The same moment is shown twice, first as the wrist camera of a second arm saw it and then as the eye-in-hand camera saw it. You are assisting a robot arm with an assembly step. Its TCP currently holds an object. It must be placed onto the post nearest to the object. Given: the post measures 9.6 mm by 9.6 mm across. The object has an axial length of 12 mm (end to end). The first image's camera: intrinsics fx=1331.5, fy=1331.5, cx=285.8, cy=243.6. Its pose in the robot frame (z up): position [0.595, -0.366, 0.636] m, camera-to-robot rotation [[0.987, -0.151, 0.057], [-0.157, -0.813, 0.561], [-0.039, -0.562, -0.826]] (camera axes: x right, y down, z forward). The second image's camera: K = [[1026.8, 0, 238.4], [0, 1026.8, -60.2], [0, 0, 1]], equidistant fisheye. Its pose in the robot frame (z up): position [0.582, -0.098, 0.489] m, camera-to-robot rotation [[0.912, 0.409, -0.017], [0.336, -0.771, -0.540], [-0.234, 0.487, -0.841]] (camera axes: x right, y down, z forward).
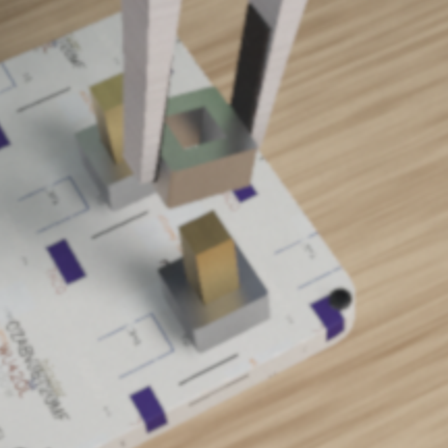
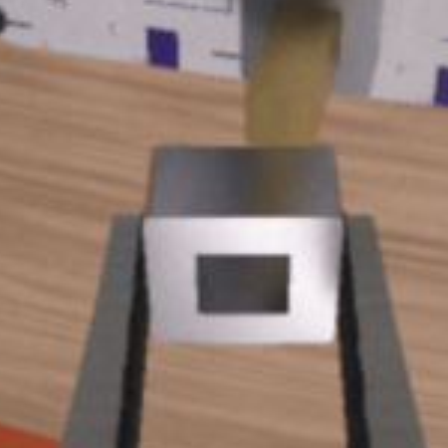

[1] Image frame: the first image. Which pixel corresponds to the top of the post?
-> (205, 232)
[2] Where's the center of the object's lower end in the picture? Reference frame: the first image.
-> (188, 165)
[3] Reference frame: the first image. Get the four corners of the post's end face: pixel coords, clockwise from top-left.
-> (177, 226), (213, 209), (233, 238), (196, 256)
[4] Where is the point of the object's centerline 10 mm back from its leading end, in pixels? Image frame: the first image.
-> (193, 133)
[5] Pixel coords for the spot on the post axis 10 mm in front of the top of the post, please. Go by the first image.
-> (201, 206)
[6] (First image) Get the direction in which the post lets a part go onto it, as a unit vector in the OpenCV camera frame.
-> [0.04, 0.56, 0.83]
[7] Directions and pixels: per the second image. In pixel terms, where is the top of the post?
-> (279, 122)
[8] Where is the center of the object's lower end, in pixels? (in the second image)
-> (243, 210)
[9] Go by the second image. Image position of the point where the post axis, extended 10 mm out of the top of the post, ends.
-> (263, 171)
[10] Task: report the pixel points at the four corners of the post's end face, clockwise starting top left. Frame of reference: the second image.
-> (244, 89), (315, 99), (312, 153), (244, 143)
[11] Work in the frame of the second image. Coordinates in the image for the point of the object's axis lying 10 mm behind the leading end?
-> (243, 273)
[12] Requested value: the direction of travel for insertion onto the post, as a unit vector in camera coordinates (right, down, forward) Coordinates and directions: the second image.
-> [0.23, -0.49, 0.84]
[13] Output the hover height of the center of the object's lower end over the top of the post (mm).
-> 21
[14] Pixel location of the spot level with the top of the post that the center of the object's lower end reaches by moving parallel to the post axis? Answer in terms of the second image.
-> (279, 101)
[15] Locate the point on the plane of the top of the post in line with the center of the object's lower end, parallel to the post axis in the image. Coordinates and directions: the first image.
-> (197, 221)
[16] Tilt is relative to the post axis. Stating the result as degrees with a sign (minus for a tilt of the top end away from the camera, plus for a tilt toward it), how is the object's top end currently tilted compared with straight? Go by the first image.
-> -5°
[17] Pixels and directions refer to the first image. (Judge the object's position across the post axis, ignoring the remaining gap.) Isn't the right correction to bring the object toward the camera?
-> Yes
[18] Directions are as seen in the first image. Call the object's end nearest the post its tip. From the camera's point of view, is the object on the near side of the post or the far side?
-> The far side.
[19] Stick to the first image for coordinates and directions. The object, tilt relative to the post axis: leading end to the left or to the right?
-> Left
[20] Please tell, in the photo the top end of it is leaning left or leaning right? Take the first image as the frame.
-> right
